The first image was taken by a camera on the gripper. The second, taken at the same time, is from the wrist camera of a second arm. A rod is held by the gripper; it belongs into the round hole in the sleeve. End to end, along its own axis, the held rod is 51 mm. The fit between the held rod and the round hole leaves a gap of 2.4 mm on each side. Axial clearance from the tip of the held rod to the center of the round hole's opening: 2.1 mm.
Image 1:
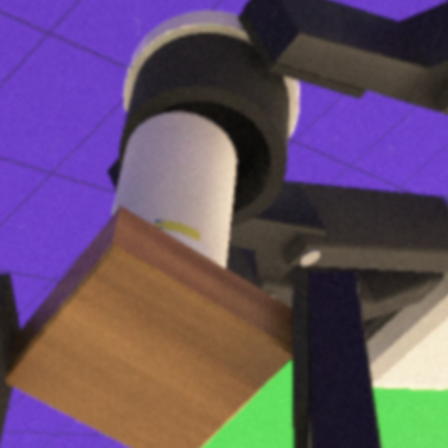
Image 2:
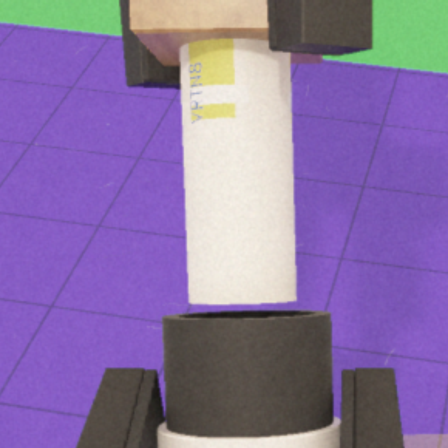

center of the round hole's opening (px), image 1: (203, 161)
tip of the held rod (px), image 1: (180, 160)
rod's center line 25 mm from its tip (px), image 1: (166, 251)
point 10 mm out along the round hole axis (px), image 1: (198, 194)
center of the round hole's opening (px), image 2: (247, 314)
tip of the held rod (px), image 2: (243, 301)
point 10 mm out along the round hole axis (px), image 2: (245, 254)
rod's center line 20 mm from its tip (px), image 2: (239, 183)
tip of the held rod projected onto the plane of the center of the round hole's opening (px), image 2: (243, 313)
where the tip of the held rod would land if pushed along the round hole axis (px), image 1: (182, 153)
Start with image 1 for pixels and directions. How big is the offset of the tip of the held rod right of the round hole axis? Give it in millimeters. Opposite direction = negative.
-4
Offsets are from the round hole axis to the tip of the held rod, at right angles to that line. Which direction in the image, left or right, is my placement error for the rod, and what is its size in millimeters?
Left, 4 mm
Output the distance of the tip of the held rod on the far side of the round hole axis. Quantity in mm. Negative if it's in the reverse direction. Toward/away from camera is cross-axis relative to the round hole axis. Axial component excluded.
-1
